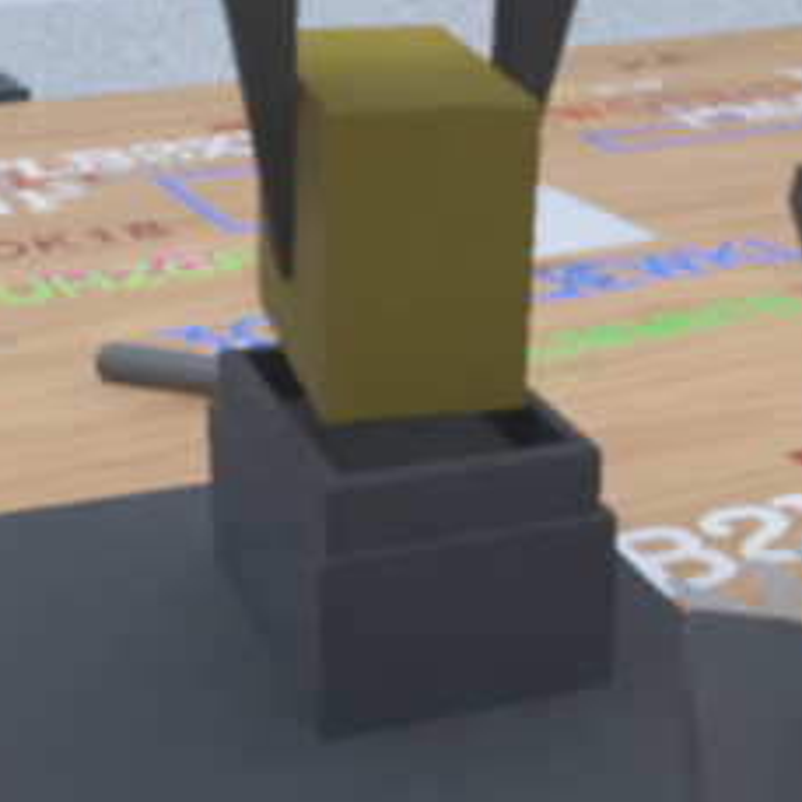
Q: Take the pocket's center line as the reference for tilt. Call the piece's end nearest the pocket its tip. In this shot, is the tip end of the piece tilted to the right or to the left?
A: It's tilted to the left.

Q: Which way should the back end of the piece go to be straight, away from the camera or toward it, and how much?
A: Away from the camera, 3 degrees.

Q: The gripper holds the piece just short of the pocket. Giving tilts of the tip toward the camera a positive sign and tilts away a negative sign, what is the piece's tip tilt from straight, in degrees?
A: -3°

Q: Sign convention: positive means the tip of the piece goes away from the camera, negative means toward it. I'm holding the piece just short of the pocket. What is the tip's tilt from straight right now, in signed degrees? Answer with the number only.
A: 3

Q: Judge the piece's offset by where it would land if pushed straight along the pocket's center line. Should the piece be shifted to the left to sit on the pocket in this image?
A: No

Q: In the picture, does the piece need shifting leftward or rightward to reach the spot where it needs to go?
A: It needs shifting rightward.

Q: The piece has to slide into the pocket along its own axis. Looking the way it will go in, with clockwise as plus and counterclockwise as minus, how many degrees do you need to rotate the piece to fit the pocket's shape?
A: -4°

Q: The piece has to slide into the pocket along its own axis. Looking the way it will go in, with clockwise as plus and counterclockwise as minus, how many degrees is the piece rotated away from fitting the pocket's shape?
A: +4°

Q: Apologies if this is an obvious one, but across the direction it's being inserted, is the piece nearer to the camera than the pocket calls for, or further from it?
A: further
